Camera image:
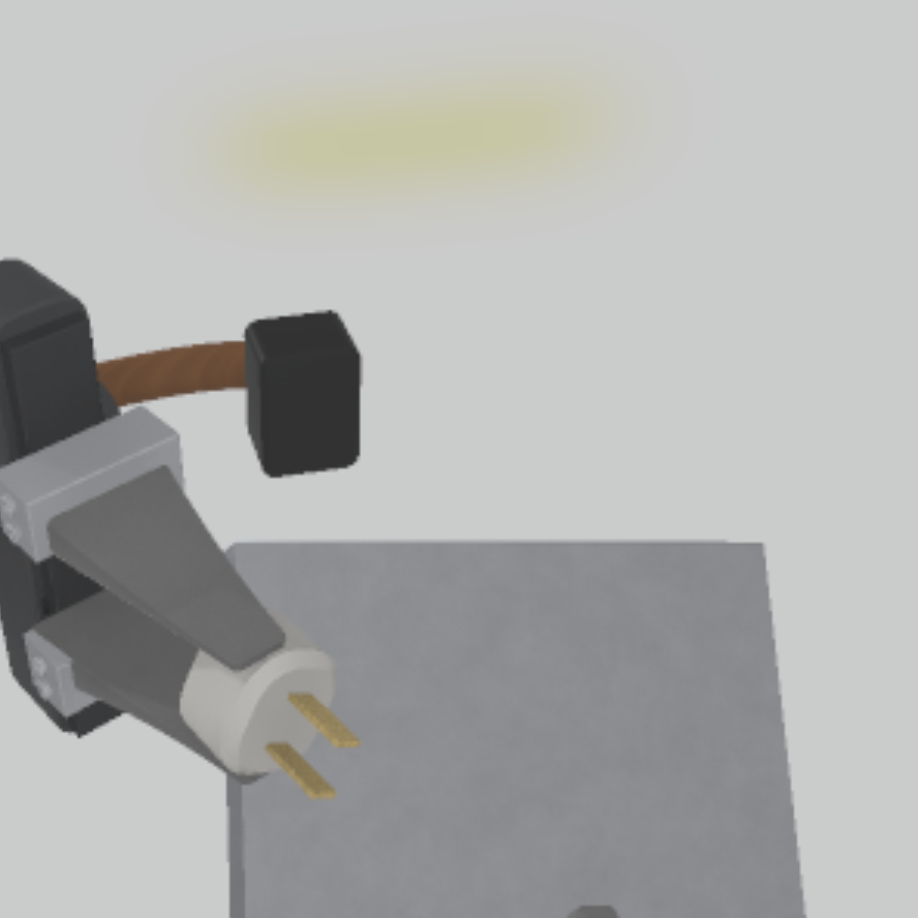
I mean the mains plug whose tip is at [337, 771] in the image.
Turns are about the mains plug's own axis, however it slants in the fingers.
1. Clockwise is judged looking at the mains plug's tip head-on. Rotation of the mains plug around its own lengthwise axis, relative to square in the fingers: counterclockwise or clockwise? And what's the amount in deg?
31° clockwise
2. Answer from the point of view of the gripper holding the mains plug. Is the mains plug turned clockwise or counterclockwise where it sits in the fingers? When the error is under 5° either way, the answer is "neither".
counterclockwise
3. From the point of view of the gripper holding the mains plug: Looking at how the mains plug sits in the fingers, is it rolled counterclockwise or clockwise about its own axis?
counterclockwise
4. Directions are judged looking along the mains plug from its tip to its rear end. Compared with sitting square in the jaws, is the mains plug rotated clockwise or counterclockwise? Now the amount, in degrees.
31° clockwise
